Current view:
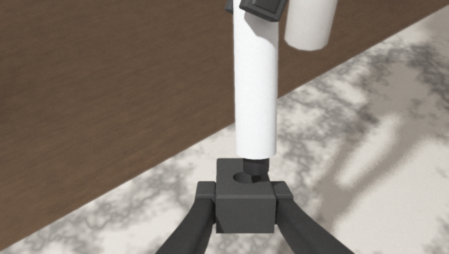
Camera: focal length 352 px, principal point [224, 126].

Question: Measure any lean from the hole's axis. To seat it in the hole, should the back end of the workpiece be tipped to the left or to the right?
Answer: right
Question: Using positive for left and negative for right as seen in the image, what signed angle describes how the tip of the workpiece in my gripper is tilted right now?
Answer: -2°
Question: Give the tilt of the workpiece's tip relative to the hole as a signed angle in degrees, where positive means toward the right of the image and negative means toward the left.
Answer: +2°
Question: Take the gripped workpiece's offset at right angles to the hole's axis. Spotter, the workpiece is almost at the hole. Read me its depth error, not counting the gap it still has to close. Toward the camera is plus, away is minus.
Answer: +3.1 mm
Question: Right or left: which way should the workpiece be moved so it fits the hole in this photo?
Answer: left
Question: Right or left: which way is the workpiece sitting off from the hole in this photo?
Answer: right
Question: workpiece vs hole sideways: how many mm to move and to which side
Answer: 3.6 mm, left
